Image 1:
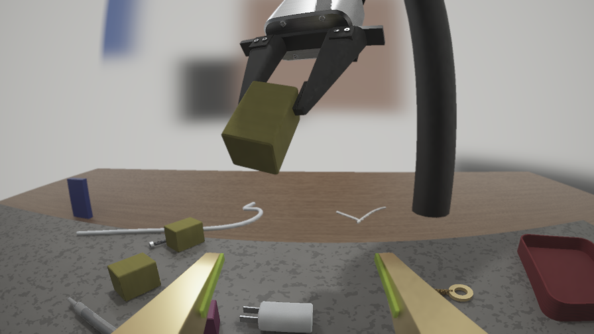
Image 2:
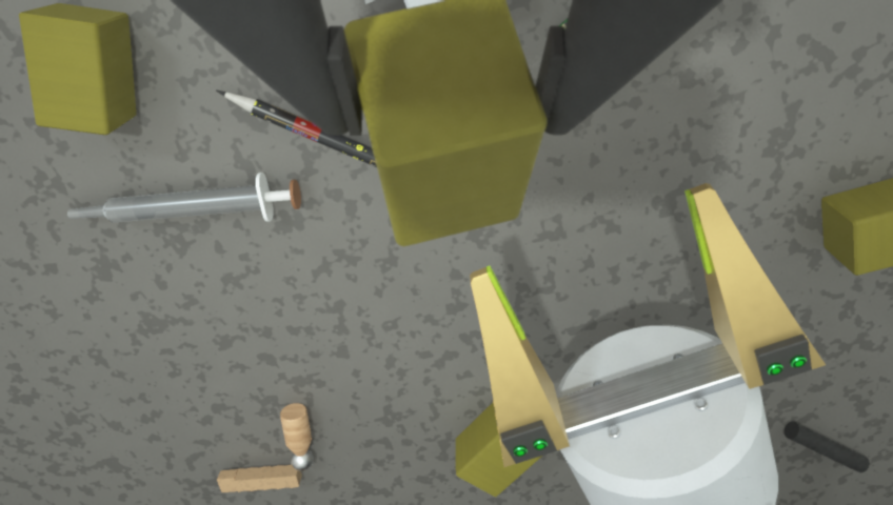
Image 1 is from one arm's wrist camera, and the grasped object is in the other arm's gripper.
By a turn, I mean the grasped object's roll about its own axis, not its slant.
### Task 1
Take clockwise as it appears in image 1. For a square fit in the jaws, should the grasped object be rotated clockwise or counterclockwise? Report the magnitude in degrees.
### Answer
Counterclockwise, 15°
